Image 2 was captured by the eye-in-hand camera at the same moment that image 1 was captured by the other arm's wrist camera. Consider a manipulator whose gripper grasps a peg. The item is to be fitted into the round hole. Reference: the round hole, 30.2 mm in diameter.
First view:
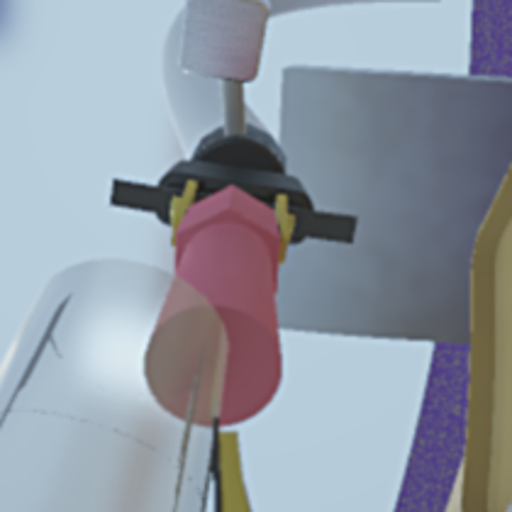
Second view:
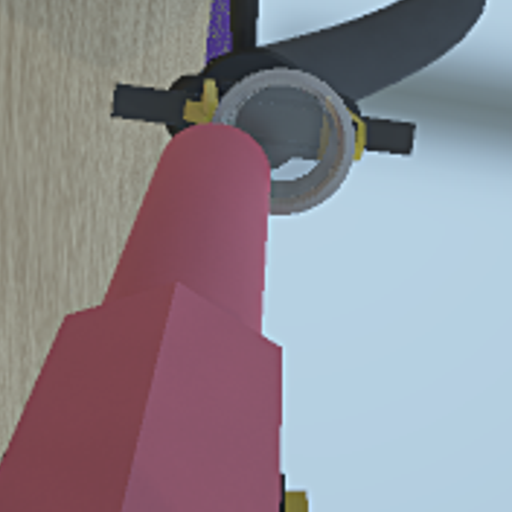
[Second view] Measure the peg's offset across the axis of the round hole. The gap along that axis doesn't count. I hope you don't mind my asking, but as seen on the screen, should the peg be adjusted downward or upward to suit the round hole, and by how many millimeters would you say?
Upward, 8.3 mm
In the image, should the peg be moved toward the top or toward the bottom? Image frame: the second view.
Top
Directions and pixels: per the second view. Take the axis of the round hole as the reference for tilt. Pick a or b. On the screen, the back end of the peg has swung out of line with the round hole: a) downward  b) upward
a
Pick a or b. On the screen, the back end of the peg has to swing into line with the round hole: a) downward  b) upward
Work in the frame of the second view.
b
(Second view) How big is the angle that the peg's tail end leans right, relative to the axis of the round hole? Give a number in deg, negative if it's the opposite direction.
-1
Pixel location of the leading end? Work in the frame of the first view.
[212, 369]
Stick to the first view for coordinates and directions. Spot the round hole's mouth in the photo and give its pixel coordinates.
[128, 340]
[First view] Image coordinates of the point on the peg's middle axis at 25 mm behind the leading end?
[218, 325]
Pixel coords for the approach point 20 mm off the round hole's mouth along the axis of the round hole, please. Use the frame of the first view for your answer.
[147, 281]
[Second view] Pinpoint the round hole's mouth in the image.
[281, 142]
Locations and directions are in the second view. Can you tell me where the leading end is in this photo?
[213, 175]
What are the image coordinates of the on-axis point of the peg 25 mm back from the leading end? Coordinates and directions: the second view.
[203, 222]
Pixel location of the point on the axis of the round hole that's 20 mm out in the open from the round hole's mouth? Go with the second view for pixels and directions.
[281, 149]
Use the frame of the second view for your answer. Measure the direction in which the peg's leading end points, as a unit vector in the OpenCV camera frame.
[0.02, -0.35, 0.94]
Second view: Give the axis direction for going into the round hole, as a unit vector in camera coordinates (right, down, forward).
[0.01, -0.04, 1.00]
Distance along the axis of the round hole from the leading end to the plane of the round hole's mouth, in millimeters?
4.7 mm
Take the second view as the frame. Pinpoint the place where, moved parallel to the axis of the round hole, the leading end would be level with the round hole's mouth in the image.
[215, 173]
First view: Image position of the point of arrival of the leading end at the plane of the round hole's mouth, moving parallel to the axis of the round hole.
[210, 385]
